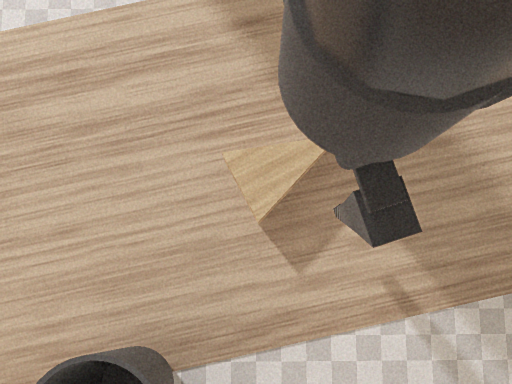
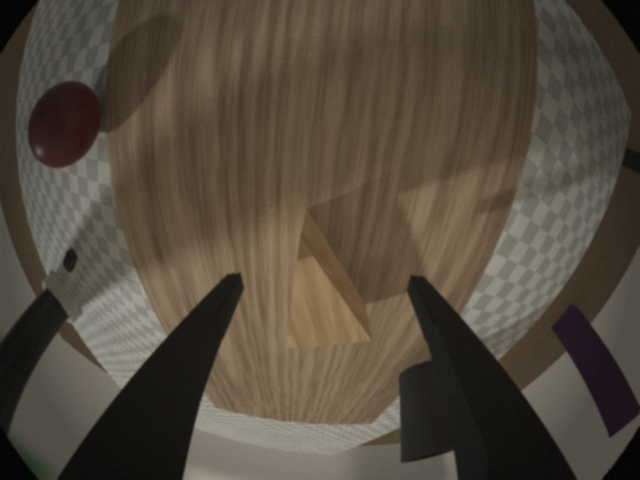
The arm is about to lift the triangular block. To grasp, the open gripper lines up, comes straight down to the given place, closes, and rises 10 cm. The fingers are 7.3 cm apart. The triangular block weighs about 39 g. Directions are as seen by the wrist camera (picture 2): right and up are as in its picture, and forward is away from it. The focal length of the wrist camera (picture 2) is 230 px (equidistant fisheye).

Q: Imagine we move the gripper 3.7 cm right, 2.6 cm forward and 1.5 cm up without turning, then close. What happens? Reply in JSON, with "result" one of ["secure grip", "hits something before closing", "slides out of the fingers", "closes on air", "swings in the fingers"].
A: {"result": "hits something before closing"}

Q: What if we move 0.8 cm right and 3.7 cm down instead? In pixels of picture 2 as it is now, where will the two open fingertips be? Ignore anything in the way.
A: [263, 356] and [416, 355]

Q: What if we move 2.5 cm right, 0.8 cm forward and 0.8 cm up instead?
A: [299, 261] and [447, 261]

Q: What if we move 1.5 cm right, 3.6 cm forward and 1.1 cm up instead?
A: [287, 250] and [410, 251]

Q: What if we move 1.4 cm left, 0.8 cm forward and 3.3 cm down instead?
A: [226, 337] and [370, 344]
